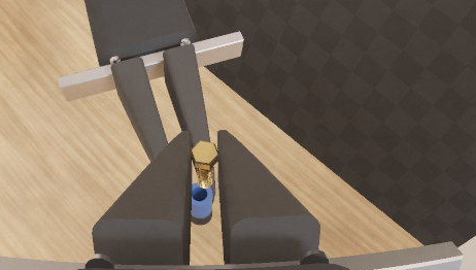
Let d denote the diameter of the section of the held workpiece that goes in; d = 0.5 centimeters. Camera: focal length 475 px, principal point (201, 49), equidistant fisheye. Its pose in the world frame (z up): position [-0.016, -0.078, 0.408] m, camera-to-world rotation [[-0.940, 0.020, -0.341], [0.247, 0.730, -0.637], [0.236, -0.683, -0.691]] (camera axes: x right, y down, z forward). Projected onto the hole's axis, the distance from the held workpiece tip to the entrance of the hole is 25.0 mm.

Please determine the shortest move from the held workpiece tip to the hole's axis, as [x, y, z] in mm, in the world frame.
[0.7, -6.9, -0.2]
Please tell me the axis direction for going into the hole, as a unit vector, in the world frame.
[-0.26, 0.00, -0.97]
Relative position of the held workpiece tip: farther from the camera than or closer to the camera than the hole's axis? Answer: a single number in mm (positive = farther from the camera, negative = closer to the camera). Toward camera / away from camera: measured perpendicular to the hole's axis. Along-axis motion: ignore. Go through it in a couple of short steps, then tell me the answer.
Tip at (205, 182), hole at (199, 194)
Gap along the axis ≈ 25.0 mm
Pushed straight in, it lands at (205, 209)
Its miss has a component of 15.8 px closer to the camera
Scale that way ≈ 2.38 px/mm
Offset = 15.8 / 2.38 = 6.6 mm
Answer: -6.6
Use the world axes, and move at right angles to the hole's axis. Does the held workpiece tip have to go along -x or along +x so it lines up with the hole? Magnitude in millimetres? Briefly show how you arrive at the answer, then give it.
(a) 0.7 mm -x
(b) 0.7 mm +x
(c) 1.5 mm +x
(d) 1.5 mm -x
Move right ≈ -2.2 mm, along [-0.94, 0.22, 0.25]
Move farther from the camera ≈ 6.6 mm, along [-0.21, -0.98, 0.06]
x: -2.2 × -0.94 + 6.6 × -0.21 = 0.7 mm
Answer: b
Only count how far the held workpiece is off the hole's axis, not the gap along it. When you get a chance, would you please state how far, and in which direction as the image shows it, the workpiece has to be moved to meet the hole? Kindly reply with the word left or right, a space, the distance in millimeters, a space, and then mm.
left 2.2 mm
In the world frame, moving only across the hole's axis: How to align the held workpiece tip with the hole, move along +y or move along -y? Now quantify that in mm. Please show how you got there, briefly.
Move right ≈ -2.2 mm, along [-0.94, 0.22, 0.25]
Move farther from the camera ≈ 6.6 mm, along [-0.21, -0.98, 0.06]
y: -2.2 × 0.22 + 6.6 × -0.98 = -7.0 mm
Answer: -y, 7.0 mm
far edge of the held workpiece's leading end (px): (205, 175)
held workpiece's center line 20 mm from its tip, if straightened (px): (204, 153)
